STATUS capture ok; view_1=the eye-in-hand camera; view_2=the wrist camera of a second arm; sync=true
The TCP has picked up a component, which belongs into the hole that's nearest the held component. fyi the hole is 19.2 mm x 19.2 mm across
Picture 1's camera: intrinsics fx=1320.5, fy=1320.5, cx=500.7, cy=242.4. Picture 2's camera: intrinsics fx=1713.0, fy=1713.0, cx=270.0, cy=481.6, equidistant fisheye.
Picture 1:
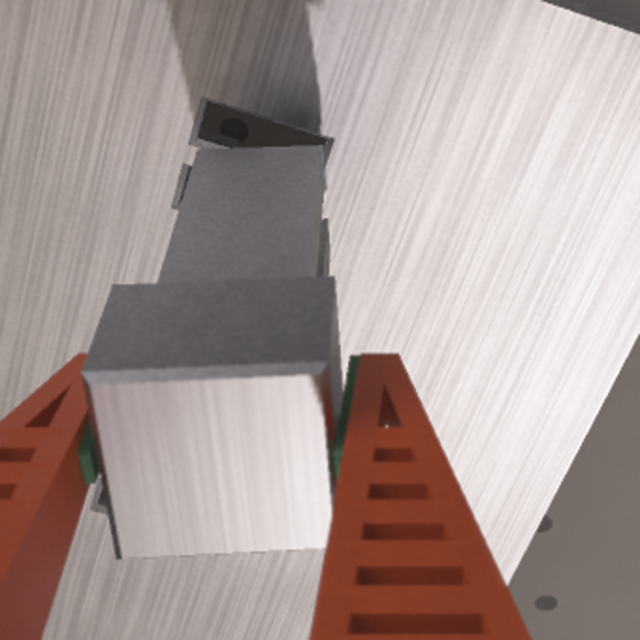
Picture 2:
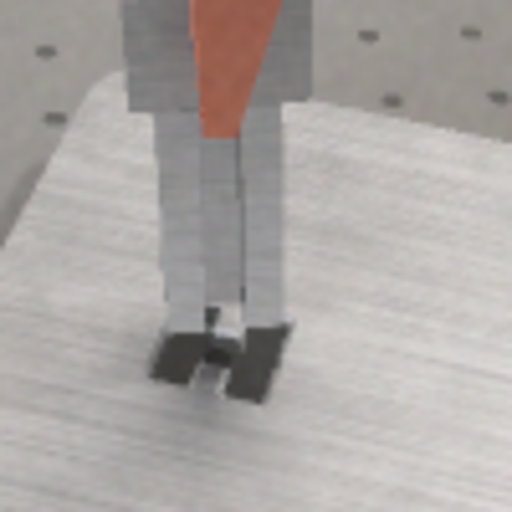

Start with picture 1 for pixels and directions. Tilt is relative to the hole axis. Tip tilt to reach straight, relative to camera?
5° toward the camera.
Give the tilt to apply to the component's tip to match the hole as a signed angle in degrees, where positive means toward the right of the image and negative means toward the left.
+3°
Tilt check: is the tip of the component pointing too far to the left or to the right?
left
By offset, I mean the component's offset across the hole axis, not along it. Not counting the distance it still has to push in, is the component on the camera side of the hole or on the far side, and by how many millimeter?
On the camera side, 1 mm.
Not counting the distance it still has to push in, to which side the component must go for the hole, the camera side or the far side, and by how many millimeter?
To the far side, 1 mm.
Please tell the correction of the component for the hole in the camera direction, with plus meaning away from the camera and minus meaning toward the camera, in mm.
+1 mm
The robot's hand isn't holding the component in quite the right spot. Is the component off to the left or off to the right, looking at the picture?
It's off to the right.
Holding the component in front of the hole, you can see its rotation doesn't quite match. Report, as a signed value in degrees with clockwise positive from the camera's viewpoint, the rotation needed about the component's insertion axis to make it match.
+20 degrees
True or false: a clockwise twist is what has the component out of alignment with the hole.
False
